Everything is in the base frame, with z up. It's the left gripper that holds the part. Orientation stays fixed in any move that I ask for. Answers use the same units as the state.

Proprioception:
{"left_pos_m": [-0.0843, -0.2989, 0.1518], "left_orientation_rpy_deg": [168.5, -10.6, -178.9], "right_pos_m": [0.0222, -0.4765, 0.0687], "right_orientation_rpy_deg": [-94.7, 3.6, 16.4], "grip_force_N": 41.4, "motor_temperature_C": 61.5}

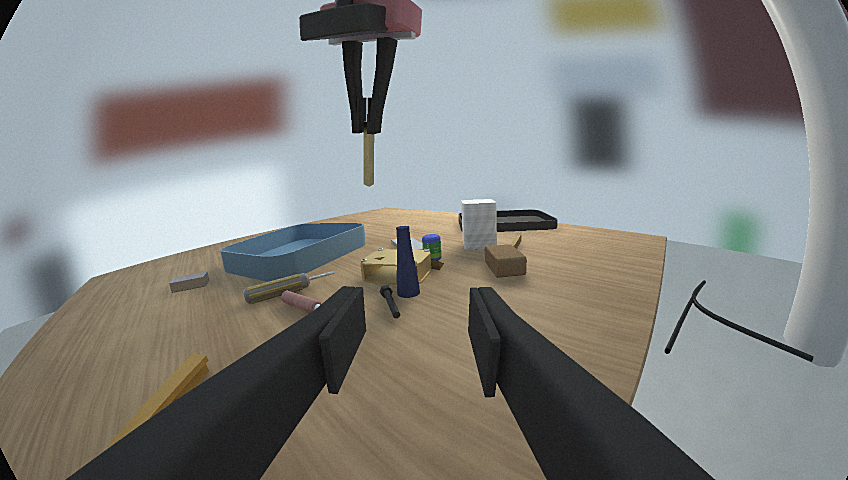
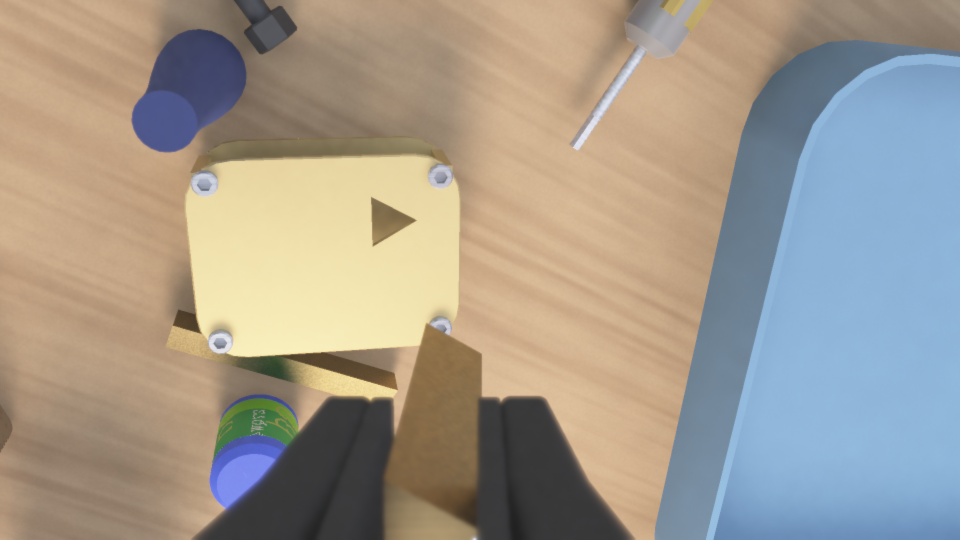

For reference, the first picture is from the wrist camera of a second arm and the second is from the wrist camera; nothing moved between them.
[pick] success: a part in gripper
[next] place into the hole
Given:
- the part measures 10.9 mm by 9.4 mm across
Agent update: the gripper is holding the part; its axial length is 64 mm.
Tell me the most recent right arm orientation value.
[-94.7, 3.6, 16.4]
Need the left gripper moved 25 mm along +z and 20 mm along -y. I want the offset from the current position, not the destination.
[0.0000, -0.0200, 0.0250]
